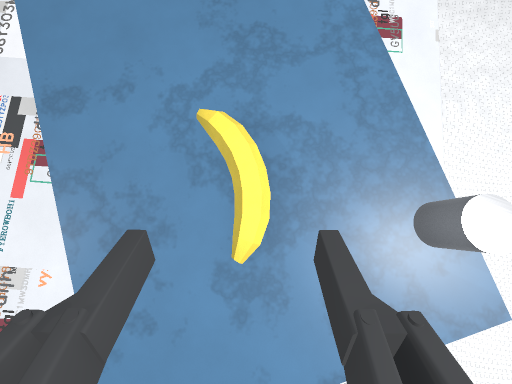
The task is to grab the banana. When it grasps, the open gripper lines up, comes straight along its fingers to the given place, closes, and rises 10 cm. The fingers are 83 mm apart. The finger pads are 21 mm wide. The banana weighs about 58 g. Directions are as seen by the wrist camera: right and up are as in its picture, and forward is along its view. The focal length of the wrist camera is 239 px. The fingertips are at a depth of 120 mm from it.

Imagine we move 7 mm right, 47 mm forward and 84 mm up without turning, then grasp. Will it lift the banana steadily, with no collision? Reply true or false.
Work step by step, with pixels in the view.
Open fingertips: (190, 111) and (309, 111)
Their height above the table: 50 mm
Way in: clear.
Between the pads: nothing. They close 28 mm to the side of it.
Answer: false
